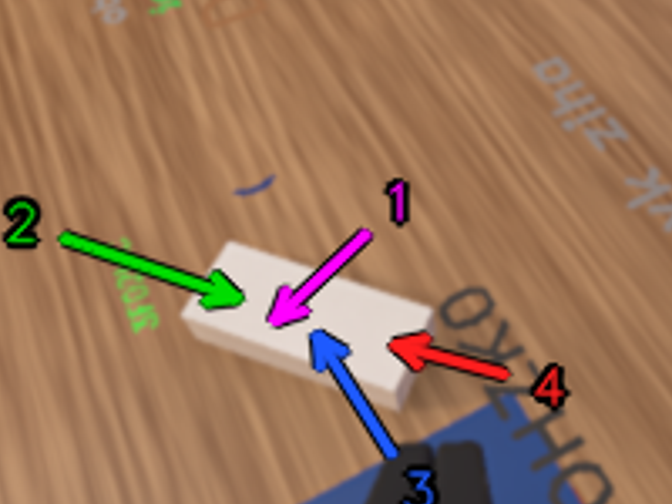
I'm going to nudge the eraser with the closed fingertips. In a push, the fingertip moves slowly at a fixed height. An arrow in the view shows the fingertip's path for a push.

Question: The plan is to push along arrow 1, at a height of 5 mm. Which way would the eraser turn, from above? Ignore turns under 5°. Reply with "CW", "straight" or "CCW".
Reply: CCW
